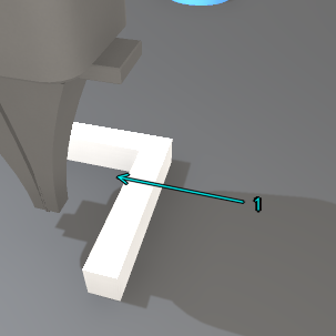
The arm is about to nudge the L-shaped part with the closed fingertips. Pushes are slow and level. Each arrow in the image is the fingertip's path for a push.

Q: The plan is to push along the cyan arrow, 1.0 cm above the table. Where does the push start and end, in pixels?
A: From (242, 201) to (118, 177)

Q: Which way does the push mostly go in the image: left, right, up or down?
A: left

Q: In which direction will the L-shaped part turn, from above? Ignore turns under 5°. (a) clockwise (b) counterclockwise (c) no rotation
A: c
